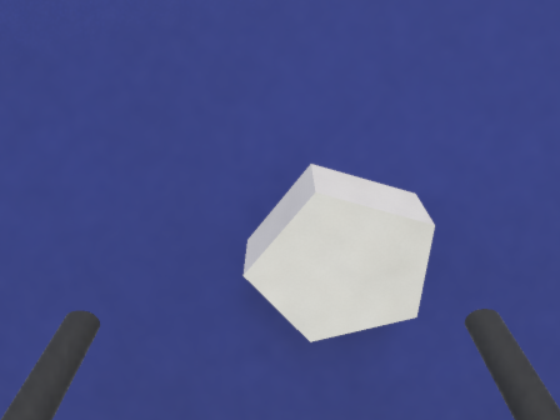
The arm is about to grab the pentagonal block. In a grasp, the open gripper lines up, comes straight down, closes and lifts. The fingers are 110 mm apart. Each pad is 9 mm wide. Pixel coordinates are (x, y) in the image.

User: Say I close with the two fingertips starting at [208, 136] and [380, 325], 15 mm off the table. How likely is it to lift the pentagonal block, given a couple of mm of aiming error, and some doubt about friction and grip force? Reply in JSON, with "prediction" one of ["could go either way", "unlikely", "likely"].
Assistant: {"prediction": "could go either way"}
